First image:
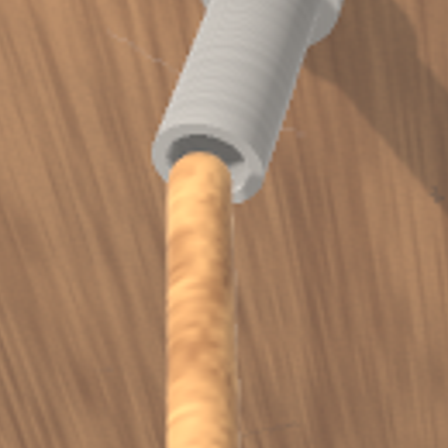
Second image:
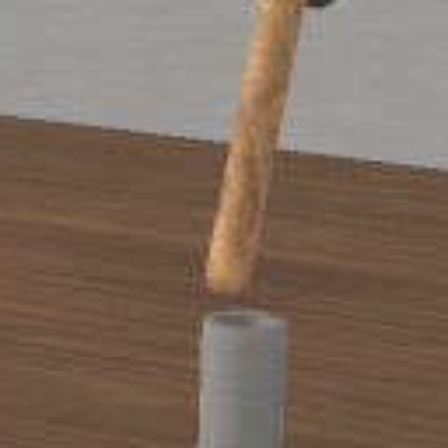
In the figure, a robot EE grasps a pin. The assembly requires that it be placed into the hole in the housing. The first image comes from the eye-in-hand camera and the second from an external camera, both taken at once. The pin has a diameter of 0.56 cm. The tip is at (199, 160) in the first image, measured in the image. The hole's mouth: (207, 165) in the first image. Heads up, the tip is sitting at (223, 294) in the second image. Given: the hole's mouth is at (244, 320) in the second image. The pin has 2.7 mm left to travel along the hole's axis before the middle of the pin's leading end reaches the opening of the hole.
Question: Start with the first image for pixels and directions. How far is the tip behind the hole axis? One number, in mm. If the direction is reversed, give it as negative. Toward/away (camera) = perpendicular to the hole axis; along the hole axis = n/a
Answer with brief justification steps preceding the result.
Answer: The first image: tip at (199, 160), hole at (207, 165)
The second image: tip at (223, 294), hole at (244, 320)
Let g be the gap along the axis, d the offset away from the first image's camera, and s the offset to the right in the first image
s ≈ -0.8 mm
In the first image it looks -0.1 mm out along the axis: 0.76 g + 0.65 d = -0.1
In the second image it looks 3.0 mm out along the axis: 0.97 g - 0.17 d + 0.15 s = 3.0
Solving: g = 2.6 mm, d = -3.2 mm
Answer: -3.2
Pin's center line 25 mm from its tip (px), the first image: (203, 400)
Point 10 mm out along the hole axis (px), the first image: (177, 248)
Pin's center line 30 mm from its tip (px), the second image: (271, 58)
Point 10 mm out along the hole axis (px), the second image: (247, 241)
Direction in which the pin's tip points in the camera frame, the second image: [-0.20, 0.98, 0.02]
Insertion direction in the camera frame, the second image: [-0.02, 0.97, 0.23]
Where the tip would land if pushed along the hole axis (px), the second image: (222, 315)
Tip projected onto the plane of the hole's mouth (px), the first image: (207, 139)
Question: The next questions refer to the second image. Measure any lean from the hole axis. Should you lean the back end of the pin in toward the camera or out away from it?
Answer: toward
